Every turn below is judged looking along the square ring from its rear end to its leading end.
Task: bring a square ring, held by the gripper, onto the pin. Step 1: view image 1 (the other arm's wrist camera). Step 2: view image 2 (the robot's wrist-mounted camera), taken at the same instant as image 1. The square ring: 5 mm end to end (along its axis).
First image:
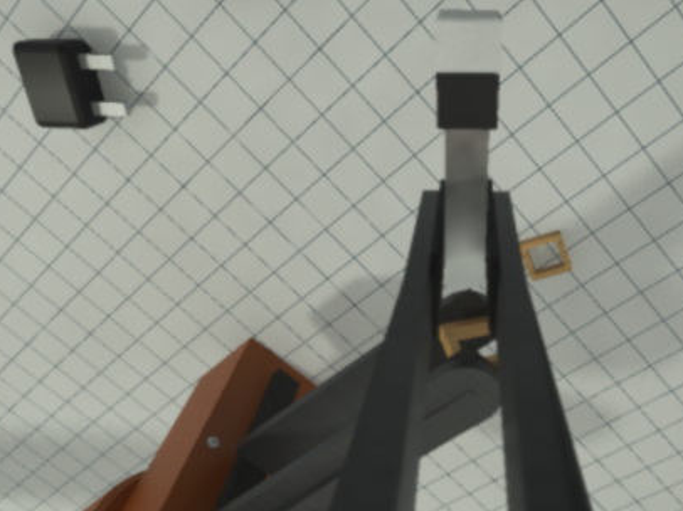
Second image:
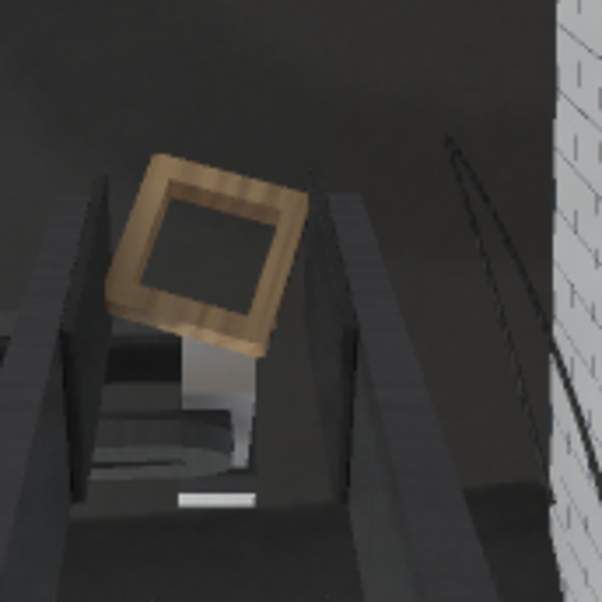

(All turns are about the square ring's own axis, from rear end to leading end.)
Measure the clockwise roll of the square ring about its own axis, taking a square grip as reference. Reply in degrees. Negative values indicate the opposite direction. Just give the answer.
+17.7
